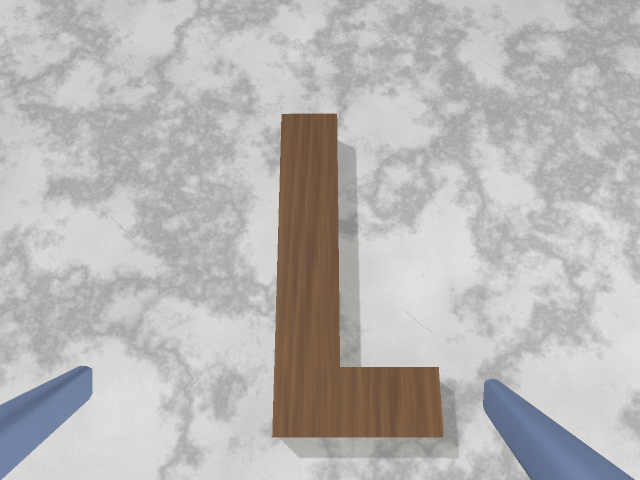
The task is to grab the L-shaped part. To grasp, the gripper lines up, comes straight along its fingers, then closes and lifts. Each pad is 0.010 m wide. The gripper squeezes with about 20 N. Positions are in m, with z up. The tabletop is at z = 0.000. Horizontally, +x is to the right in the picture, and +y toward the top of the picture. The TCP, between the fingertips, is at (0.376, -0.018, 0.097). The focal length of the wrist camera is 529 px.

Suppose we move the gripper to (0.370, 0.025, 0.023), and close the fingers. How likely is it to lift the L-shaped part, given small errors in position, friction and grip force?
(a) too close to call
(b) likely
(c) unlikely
a

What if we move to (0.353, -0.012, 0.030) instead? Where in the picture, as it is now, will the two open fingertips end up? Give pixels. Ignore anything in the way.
(105, 377) and (375, 386)

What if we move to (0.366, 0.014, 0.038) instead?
(139, 310) and (407, 318)

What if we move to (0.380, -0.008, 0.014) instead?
(182, 371) and (432, 379)

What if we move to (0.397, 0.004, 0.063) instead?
(201, 323) and (509, 332)
